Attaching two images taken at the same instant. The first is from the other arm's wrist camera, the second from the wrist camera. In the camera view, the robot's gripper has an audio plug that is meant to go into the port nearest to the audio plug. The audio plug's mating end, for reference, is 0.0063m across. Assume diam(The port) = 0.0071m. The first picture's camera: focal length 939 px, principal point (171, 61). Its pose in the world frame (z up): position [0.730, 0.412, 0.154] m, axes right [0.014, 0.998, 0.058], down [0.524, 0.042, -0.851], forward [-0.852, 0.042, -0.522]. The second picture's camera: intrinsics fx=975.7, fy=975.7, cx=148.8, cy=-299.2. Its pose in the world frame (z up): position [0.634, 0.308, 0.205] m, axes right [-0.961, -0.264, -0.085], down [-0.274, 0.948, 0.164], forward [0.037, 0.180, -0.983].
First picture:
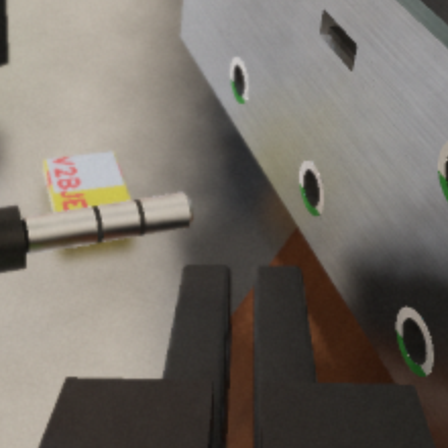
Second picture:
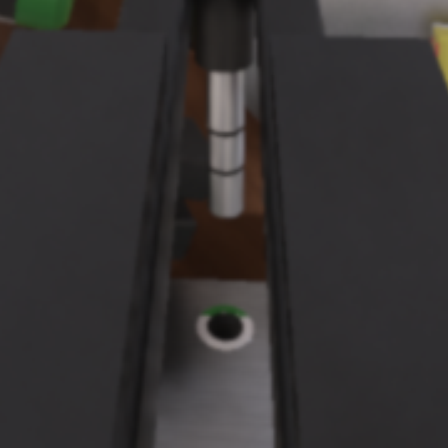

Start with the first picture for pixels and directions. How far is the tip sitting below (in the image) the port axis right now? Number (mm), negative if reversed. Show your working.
Tip at (189, 209), port at (311, 188)
Gap along the axis ≈ 23.6 mm
Pushed straight in, it lands at (310, 189)
Its miss has a component of 1.3 px down in the image
Scale that way ≈ 5.49 px/mm
Offset = 1.3 / 5.49 = 0.2 mm
Final answer: 0.2

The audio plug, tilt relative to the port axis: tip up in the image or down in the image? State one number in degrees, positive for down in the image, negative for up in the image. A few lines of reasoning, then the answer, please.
Tip at (189, 209)
30 mm back along its center line: (20, 236)
If it were straight, that would be at (20, 236)
The difference has a component of 0.0 px up in the image
At about 6.01 px/mm, that's 0.0 / 6.01 = 0.0 mm
Its rear end leans asin(0.0 / 30) = 0° that way
Final answer: 0

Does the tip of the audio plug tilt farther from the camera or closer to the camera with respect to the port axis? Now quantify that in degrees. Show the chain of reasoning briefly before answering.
If it were straight, the audio plug would be seen about 74° from end-on
It's seen about 74° from end-on
Its rear end leans 74 - 74 = 0°
Final answer: 0 deg
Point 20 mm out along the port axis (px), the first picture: (209, 204)
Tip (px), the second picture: (225, 209)
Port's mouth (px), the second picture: (225, 326)
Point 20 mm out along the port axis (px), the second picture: (224, 229)
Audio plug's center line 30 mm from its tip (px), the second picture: (224, 57)
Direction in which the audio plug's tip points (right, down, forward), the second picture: [0.02, 0.99, 0.16]
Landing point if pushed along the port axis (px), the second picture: (226, 324)
